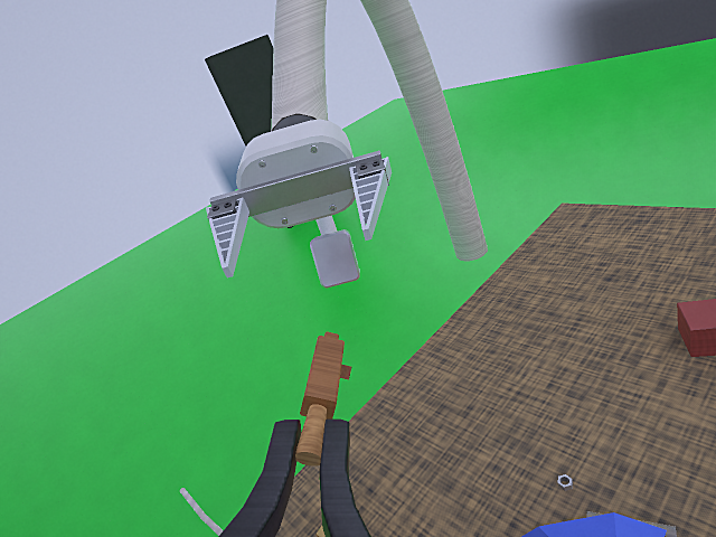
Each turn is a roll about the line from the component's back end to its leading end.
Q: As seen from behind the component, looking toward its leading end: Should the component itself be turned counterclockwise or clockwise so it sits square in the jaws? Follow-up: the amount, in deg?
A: Counterclockwise, 14.7°

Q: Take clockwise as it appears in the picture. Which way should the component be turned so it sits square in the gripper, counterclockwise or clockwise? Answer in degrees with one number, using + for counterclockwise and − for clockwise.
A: 14.7
